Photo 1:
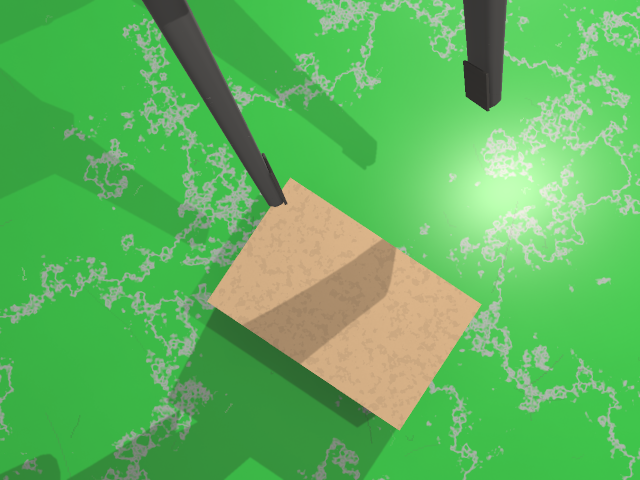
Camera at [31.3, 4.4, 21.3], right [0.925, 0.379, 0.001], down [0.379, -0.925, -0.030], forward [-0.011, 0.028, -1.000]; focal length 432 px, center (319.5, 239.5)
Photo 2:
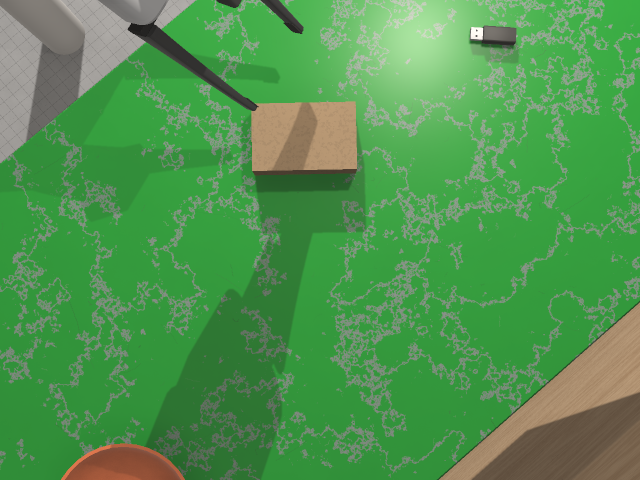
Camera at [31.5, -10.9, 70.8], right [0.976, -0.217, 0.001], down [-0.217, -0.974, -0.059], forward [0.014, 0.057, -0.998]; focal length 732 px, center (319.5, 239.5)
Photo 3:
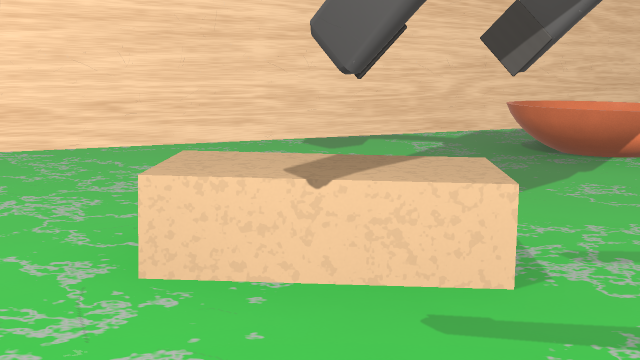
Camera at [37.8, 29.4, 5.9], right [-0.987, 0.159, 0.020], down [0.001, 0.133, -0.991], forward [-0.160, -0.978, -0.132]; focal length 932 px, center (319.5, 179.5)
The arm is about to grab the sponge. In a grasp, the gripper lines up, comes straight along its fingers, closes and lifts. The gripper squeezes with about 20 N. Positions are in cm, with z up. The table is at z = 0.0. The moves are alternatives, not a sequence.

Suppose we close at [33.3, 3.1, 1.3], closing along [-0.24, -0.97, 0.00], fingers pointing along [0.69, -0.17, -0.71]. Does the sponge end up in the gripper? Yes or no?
Yes

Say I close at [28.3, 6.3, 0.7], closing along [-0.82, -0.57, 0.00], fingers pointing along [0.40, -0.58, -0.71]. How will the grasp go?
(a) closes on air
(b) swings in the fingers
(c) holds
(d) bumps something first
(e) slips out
e

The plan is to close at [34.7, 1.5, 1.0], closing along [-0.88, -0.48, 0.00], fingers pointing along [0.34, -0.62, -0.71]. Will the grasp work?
No.

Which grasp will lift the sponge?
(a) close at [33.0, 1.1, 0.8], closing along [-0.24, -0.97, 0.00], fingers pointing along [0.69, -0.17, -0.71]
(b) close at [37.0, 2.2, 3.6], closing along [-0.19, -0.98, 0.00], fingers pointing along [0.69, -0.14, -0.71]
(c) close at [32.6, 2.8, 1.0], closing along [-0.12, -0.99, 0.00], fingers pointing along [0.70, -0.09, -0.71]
(c)

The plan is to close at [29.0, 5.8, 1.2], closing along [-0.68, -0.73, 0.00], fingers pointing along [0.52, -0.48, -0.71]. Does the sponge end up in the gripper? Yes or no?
No

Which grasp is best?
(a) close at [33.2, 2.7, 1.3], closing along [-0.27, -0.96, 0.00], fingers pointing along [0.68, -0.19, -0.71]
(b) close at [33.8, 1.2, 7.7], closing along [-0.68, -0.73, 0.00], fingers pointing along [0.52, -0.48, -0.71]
(a)

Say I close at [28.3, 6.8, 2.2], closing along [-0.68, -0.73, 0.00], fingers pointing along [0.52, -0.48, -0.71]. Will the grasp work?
No.

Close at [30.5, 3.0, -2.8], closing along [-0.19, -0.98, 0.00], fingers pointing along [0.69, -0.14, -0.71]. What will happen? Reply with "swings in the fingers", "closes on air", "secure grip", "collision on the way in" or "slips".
collision on the way in
